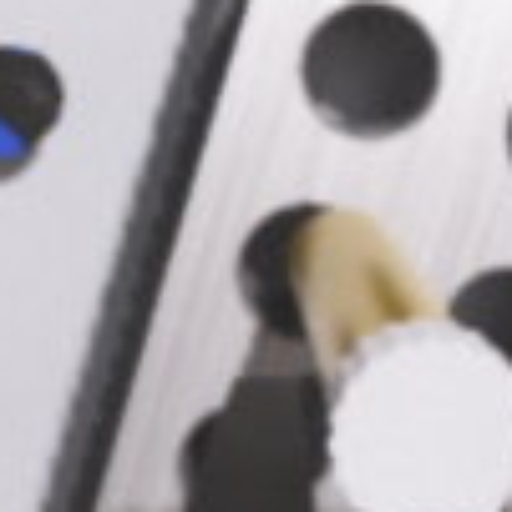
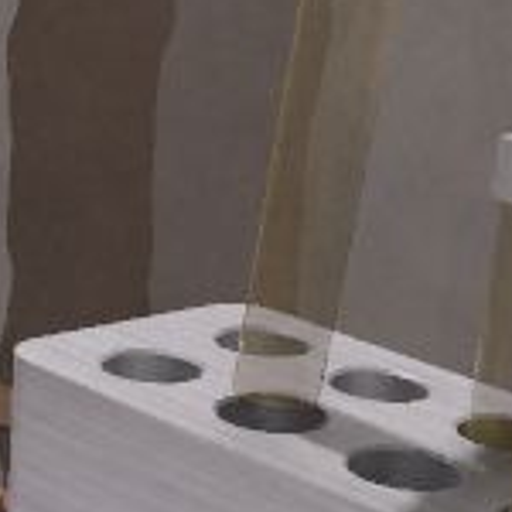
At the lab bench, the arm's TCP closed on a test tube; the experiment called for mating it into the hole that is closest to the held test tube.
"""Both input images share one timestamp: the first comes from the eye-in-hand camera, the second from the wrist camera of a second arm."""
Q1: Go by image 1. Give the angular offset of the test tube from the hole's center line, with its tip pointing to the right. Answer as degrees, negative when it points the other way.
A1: -3

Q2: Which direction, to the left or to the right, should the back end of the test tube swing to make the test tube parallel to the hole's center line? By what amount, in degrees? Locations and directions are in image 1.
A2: Left, 3°

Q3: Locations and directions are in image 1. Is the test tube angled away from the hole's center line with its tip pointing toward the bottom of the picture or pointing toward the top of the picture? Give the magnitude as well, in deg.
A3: Up, 4°

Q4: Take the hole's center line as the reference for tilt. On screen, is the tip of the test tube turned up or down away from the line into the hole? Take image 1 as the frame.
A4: up

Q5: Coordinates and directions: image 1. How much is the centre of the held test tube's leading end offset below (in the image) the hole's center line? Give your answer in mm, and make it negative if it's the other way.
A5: -2

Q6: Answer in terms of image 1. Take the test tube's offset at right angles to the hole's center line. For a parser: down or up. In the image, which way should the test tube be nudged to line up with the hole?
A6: down

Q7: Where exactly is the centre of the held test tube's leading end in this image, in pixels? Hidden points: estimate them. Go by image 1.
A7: (343, 261)

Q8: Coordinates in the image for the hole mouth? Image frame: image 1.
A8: (307, 273)

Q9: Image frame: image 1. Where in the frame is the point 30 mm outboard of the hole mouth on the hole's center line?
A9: (313, 304)

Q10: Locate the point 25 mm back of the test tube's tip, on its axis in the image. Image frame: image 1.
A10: (362, 298)

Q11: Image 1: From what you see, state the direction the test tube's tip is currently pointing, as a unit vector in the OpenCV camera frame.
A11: [-0.05, -0.26, 0.97]

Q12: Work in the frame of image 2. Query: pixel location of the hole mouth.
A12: (270, 412)

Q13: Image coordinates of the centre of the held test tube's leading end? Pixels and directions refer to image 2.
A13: (274, 399)

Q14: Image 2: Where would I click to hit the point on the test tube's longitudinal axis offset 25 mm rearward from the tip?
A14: (300, 262)

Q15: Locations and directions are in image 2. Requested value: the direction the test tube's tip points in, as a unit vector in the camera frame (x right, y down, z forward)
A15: [-0.17, 0.91, 0.37]

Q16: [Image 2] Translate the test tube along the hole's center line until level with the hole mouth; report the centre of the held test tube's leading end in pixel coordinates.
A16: (274, 403)

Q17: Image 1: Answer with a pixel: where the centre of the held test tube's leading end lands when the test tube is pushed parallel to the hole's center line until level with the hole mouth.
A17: (343, 261)
